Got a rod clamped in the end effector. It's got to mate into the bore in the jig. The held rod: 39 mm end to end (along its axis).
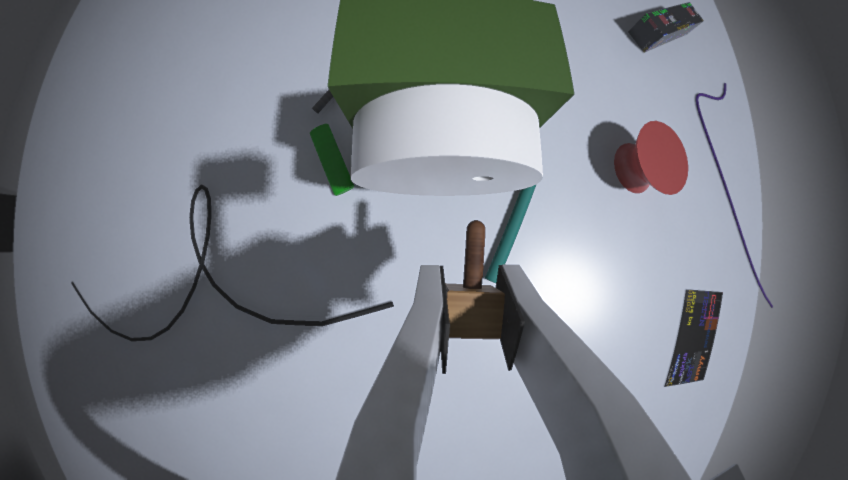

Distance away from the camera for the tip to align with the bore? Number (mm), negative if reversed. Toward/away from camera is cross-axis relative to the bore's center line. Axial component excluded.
-4.3
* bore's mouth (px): [483, 178]
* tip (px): [476, 220]
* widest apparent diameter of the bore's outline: 21 px
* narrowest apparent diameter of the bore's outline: 4 px
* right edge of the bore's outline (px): [493, 178]
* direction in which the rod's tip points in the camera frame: [0.06, -1.00, 0.00]
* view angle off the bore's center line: 78 deg
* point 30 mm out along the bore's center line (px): [483, 268]
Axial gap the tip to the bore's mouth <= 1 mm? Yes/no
no
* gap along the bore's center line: 13.7 mm
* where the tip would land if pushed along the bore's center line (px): [475, 181]
